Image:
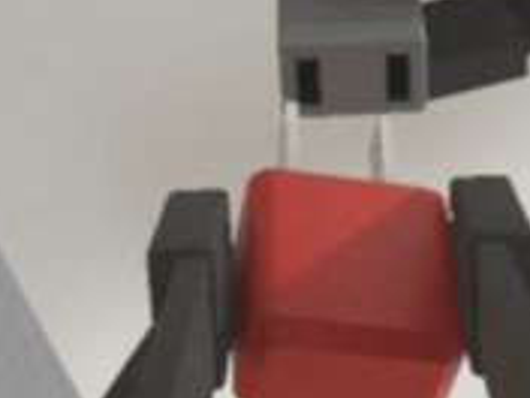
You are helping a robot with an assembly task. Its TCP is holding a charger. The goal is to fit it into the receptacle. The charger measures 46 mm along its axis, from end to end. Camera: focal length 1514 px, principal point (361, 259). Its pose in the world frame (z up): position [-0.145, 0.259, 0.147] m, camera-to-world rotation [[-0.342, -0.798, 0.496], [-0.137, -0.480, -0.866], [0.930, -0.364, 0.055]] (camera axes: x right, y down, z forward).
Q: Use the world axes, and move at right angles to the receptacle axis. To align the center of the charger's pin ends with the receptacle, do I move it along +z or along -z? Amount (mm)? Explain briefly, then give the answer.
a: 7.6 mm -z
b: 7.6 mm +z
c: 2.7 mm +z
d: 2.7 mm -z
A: Move right ≈ 3.1 mm, along [-0.29, -0.11, 0.95]
Move to the far side ≈ 1.2 mm, along [-0.27, -0.94, -0.20]
z: 3.1 × 0.95 + 1.2 × -0.2 = 2.7 mm
Answer: c
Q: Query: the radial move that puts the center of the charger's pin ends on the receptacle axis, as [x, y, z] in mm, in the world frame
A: [-1.2, -1.5, 2.7]
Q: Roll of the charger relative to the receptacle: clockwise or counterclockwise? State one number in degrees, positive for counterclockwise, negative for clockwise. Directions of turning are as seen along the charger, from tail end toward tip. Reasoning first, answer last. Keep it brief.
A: Across its tip, its midline runs from (281, 117) to (384, 131)
Matched to the receptacle, that would run from (281, 127) to (385, 121)
So it's rolled about 14° clockwise
Answer: -14
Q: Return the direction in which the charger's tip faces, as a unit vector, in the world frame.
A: [0.93, -0.25, 0.25]
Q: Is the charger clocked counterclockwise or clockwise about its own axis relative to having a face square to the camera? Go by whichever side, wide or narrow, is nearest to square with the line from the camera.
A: Clockwise
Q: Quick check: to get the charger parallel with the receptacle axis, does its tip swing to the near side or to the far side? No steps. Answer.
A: Far side
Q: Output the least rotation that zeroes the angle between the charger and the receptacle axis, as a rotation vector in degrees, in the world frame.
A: [1, 0, -4]
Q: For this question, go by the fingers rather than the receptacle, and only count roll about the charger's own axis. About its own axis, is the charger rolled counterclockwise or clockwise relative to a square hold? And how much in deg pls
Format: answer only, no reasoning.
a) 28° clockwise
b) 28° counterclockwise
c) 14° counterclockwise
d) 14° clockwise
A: d
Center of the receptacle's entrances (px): (353, 80)
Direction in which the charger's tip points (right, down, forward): [-0.05, -0.71, 0.70]
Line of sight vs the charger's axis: 41°
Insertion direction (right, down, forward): [-0.04, -0.67, 0.74]
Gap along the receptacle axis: 11.6 mm
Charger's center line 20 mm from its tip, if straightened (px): (338, 220)
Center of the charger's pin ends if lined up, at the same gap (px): (356, 130)
